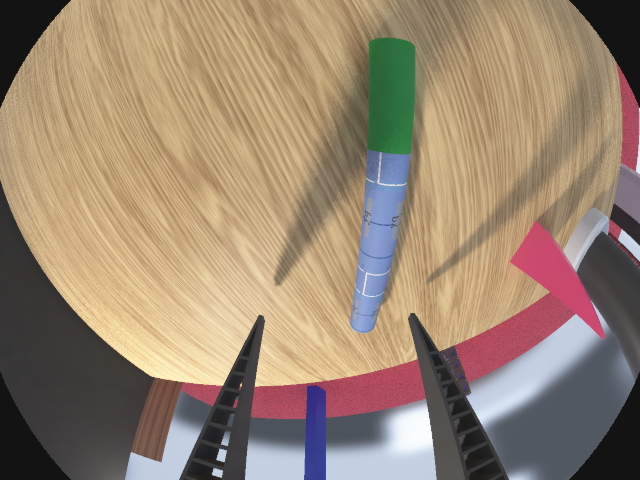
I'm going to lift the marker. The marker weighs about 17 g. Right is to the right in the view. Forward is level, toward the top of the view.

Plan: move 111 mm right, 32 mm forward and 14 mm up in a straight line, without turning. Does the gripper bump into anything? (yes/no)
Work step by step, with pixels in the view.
Path of the gripper's tip: (338, 320) to (524, 283)
Height above the table: 14 mm to 28 mm
After 94 mm, a finger hits the pyramid at (537, 281).
Answer: yes
